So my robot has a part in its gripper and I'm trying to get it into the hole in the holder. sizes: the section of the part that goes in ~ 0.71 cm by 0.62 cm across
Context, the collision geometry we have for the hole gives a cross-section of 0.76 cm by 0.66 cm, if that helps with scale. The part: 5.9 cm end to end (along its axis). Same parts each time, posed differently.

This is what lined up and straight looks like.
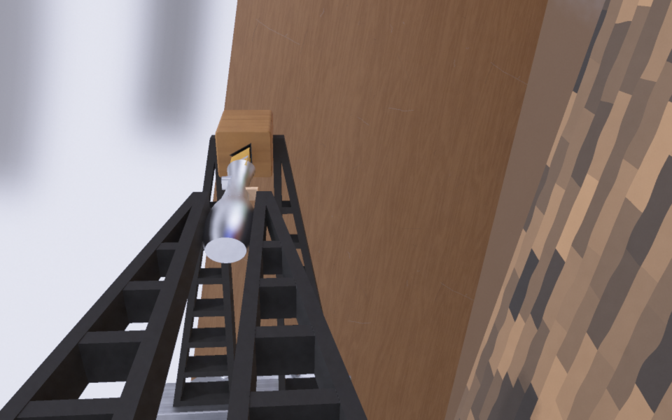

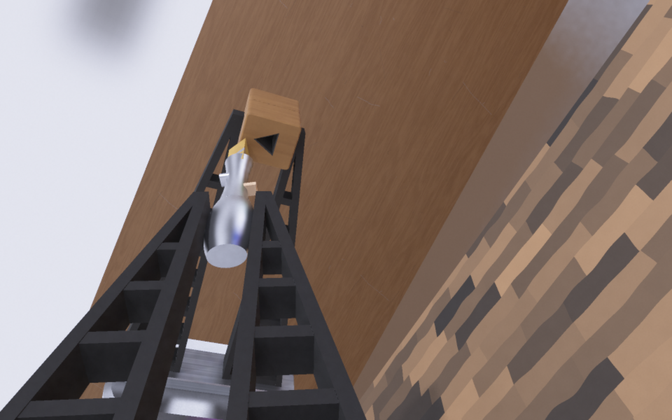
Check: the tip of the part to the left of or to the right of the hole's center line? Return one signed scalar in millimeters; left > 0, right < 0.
9
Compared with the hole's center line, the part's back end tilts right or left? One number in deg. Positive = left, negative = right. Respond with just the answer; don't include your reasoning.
0
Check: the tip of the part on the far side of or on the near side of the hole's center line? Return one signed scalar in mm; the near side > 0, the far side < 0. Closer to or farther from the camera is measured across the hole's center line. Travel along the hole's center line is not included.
-3
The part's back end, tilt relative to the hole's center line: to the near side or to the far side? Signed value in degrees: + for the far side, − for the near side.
0
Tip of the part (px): [241, 147]

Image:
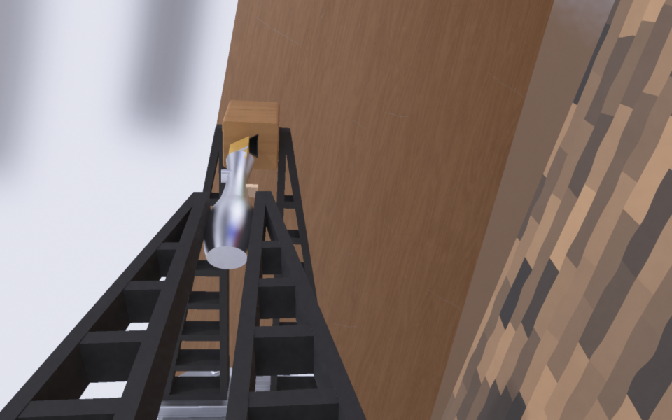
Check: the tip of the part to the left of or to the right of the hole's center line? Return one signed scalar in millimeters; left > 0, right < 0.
3
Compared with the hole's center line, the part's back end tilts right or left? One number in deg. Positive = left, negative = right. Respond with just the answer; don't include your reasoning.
-2
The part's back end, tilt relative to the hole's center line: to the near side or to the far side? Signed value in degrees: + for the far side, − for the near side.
7
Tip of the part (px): [242, 144]
